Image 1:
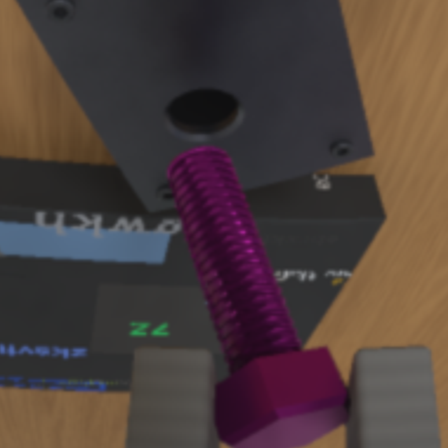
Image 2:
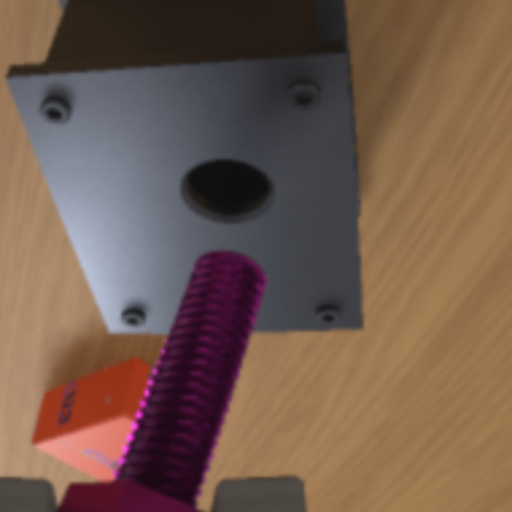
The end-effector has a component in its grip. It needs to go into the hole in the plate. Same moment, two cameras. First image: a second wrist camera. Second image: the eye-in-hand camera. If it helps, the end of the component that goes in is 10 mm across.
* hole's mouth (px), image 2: [227, 192]
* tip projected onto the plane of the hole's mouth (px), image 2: [238, 205]
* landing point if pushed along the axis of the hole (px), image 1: [192, 107]
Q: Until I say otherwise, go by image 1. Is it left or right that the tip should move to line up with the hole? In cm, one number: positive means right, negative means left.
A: 0.17
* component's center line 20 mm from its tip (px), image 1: [237, 279]
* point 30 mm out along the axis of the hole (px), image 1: [223, 280]
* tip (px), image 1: [198, 166]
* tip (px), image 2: [231, 272]
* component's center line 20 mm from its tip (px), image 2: [187, 401]
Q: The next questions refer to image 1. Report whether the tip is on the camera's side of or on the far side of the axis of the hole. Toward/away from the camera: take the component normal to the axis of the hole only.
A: camera's side
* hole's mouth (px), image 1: [203, 116]
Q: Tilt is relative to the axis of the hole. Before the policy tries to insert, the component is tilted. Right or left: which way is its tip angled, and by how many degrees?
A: Left, 10 degrees
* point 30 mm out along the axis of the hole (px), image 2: [204, 382]
